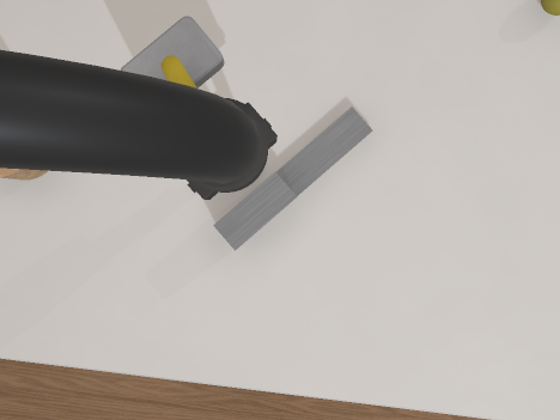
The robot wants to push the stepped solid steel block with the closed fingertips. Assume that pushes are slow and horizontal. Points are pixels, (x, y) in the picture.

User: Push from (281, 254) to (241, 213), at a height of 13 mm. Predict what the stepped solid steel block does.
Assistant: It slides, and turns clockwise by about 20° (seen from above).
